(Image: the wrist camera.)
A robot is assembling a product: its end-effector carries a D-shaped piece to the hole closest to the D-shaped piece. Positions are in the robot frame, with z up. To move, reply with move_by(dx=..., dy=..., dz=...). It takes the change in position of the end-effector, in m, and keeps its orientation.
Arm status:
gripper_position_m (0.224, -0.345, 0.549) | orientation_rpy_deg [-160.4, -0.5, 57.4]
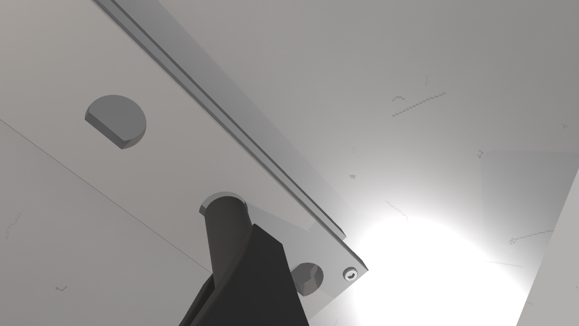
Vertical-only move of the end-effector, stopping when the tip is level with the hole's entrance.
move_by(dx=0.000, dy=0.000, dz=0.000)
